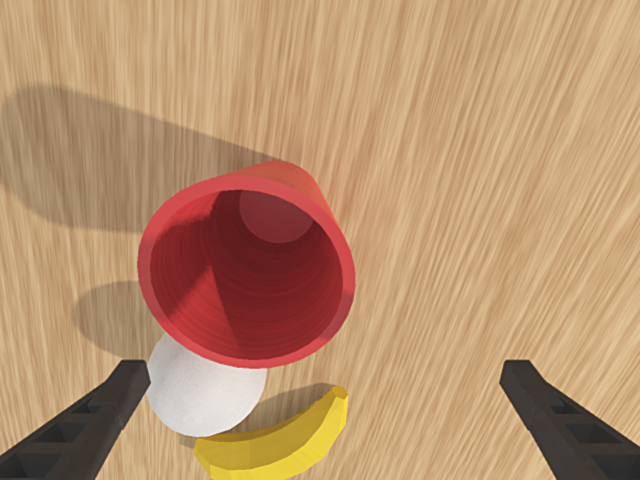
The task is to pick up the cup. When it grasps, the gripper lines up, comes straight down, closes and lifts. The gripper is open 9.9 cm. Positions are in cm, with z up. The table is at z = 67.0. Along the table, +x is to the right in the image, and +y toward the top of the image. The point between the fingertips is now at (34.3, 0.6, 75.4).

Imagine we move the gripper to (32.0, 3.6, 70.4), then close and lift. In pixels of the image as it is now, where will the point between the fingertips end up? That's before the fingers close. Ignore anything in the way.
(262, 216)

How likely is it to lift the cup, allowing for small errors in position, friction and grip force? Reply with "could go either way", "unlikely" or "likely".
likely
